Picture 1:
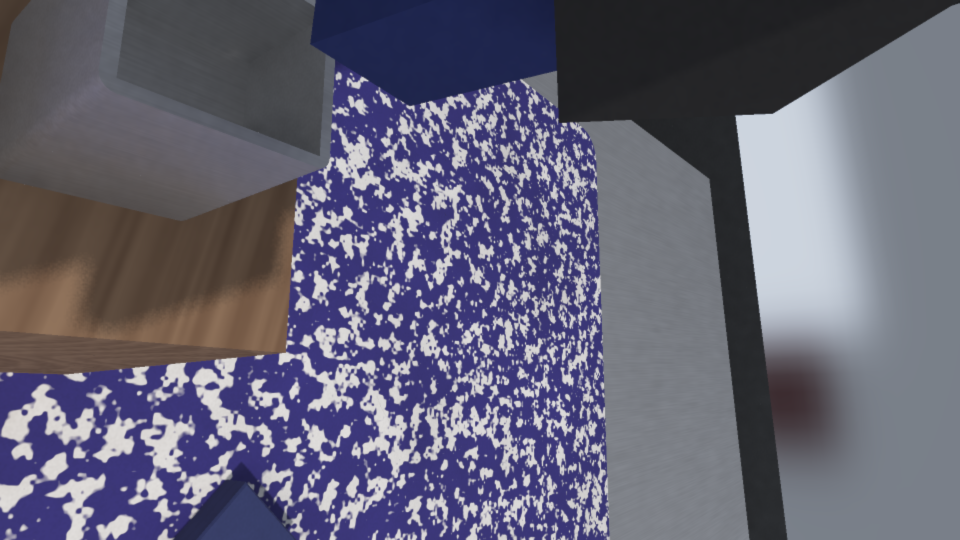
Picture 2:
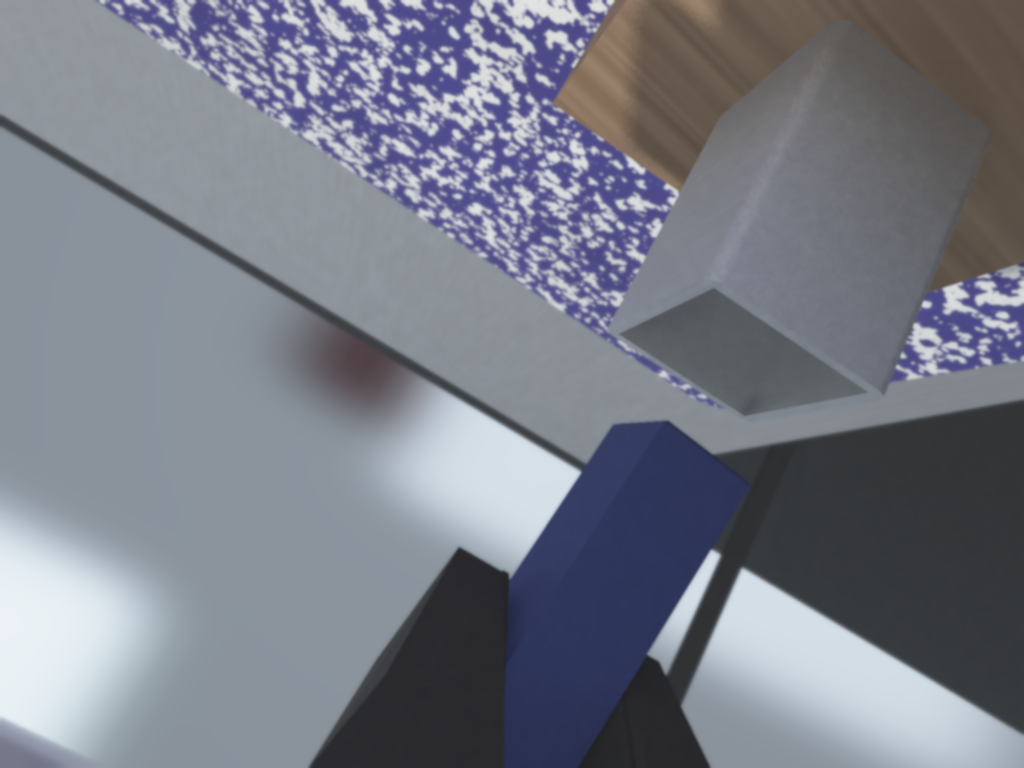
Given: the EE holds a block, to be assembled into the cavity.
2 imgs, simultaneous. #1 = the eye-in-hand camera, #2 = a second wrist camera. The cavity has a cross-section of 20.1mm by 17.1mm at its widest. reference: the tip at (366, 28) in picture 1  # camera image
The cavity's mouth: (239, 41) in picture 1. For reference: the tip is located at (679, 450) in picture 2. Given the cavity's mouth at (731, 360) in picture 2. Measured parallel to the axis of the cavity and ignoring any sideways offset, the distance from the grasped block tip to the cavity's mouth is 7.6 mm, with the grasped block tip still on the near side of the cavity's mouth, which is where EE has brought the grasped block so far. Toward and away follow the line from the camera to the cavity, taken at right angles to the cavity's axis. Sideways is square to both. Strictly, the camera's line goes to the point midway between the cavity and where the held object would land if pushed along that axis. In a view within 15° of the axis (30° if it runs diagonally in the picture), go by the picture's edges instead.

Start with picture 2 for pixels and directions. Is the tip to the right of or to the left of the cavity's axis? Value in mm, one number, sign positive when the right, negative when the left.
-0.8

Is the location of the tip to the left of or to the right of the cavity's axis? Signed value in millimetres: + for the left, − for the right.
0.8

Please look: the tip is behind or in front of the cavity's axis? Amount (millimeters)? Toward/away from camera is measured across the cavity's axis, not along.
9.7 mm behind

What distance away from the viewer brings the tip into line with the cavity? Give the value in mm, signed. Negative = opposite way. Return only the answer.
-9.7

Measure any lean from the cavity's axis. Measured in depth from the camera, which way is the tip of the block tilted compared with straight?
Toward the camera

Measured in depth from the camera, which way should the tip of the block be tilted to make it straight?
Away from the camera

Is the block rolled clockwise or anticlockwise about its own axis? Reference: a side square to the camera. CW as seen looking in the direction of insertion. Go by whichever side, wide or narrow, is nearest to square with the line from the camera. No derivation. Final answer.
Clockwise

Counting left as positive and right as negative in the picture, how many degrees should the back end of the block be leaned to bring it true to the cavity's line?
-7°
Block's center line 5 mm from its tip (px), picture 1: (404, 15)
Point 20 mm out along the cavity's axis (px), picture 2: (643, 543)
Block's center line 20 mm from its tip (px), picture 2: (575, 611)
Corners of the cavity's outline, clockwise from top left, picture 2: (618, 334), (713, 287), (868, 392), (744, 415)
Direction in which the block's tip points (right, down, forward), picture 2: [0.56, -0.80, 0.19]
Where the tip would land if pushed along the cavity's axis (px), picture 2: (708, 389)
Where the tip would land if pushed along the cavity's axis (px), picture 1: (319, 55)

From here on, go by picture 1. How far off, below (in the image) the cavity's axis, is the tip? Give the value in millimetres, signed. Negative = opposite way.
5.0

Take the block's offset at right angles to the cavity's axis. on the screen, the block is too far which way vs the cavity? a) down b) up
a
